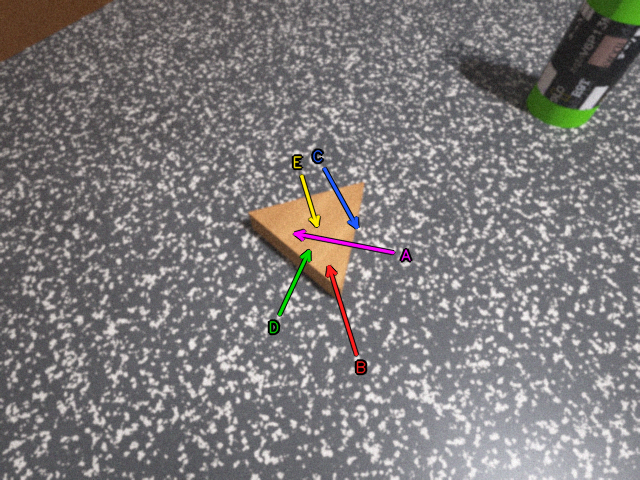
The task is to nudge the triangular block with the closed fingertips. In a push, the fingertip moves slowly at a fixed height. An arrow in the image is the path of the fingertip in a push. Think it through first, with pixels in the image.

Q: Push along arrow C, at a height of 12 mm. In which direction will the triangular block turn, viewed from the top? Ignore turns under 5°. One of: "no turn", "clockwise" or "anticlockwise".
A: Center of mass: [317, 232]
Path: [324, 168] to [356, 226]
Looking along the push, its line passes 19 mm left of the center of mass.
Pushing on the left turns it clockwise.
Answer: clockwise
